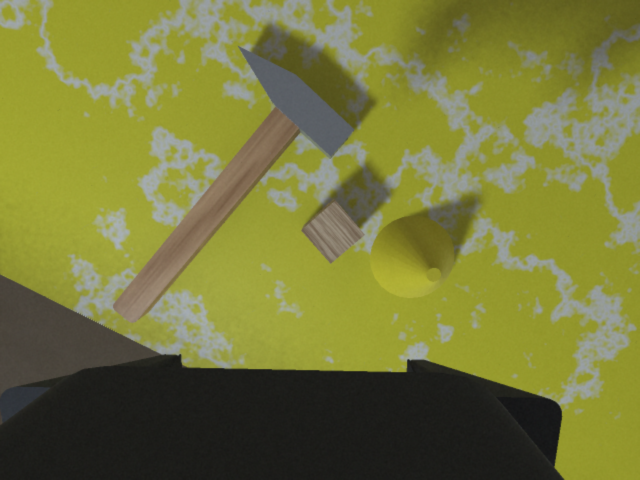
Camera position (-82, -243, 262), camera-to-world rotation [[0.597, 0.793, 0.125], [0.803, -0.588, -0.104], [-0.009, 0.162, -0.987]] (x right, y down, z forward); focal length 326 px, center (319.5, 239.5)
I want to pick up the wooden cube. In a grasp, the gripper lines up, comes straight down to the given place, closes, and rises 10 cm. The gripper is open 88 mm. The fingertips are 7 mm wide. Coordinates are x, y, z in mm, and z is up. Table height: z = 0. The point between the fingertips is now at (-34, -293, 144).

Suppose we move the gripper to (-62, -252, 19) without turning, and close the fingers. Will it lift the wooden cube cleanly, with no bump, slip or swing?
No

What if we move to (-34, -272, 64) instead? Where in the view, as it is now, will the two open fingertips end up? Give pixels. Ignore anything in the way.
(261, 276) and (401, 278)

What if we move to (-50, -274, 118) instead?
(214, 283) and (406, 286)

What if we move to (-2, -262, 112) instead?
(299, 341) and (478, 345)

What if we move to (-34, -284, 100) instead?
(231, 309) and (400, 312)

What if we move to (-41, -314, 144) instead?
(130, 377) and (352, 382)

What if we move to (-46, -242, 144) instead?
(265, 264) and (503, 268)
